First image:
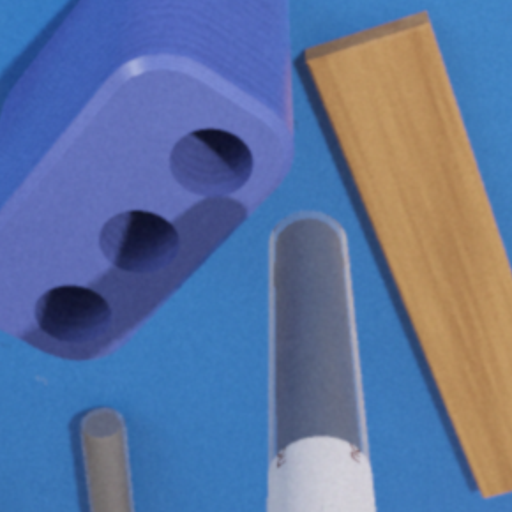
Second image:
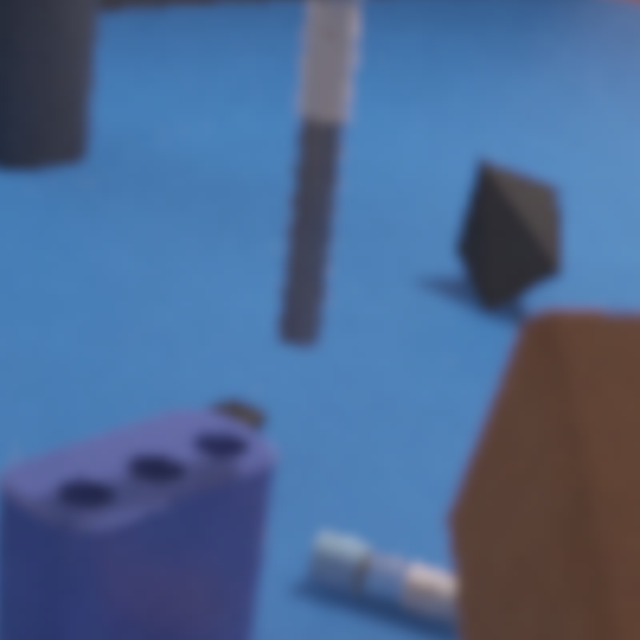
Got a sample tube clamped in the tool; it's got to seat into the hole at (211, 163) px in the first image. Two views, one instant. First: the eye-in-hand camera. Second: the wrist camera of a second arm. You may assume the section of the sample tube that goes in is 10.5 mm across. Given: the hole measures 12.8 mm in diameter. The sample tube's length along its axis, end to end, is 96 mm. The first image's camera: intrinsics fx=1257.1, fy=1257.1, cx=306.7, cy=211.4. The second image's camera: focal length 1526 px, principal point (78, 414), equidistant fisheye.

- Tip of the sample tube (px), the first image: (307, 241)
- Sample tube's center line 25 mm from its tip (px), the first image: (313, 348)
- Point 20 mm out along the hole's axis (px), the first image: (207, 245)
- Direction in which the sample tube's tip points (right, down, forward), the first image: [-0.02, -0.49, 0.87]
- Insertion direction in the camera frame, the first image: [-0.03, -0.61, 0.79]
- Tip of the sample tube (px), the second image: (298, 342)
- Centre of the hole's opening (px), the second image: (220, 444)
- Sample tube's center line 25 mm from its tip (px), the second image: (311, 226)
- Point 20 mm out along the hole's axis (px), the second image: (229, 359)
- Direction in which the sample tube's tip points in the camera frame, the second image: [-0.07, 0.95, 0.29]
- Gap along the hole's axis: 24.2 mm
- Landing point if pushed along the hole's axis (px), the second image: (285, 444)
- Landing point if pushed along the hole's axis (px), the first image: (302, 140)

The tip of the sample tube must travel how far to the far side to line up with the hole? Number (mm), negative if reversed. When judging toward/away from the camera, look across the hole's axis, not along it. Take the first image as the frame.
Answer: 4.2

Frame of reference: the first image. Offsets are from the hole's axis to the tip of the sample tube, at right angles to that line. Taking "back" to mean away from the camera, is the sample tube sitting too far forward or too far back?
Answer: too far forward

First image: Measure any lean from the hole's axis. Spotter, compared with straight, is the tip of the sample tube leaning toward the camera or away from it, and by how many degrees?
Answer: Away from the camera, 8.2°

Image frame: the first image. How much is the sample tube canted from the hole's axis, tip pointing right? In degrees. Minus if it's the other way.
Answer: 0.5
